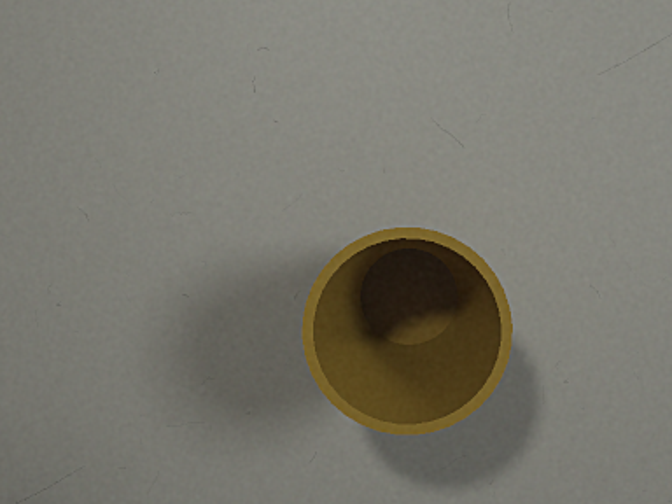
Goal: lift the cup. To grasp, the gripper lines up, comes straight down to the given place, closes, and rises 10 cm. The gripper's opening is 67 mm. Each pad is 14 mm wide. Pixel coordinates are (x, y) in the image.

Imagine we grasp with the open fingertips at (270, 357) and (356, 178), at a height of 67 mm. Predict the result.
It slips out as the fingers close.
